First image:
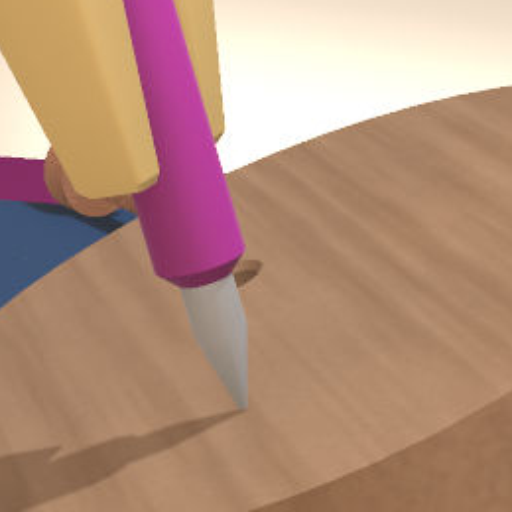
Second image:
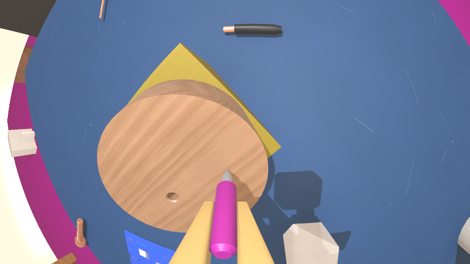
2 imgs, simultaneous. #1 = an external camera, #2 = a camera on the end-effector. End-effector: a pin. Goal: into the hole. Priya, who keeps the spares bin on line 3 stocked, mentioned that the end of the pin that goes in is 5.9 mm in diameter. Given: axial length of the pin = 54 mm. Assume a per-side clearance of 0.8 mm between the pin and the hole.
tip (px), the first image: (243, 408)
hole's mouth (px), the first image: (228, 278)
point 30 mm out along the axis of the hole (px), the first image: (130, 63)
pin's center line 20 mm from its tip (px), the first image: (191, 231)
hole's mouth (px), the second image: (172, 197)
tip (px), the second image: (227, 169)
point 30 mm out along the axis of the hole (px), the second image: (168, 237)
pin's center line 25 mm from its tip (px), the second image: (225, 199)
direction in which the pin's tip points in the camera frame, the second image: [0.00, -0.39, 0.92]
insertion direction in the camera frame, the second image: [-0.15, -0.45, 0.88]
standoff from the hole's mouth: 0.2 mm
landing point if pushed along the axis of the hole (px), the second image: (227, 169)
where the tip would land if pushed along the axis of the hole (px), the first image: (244, 409)
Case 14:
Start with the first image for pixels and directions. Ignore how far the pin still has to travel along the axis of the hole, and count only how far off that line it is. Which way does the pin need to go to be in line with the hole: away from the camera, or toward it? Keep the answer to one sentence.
It needs to go away from the camera.
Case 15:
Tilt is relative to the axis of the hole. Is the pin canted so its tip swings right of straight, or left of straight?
Left
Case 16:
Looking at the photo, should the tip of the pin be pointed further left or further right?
It should be pointed further right.
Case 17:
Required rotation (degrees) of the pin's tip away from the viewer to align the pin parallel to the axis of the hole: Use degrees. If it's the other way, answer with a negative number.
5
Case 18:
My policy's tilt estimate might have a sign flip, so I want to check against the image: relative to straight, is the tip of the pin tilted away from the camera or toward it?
The tip is tilted toward the camera.
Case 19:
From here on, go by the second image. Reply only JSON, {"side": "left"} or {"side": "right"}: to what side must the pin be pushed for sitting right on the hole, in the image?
{"side": "left"}
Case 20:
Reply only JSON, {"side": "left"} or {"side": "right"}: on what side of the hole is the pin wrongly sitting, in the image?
{"side": "right"}
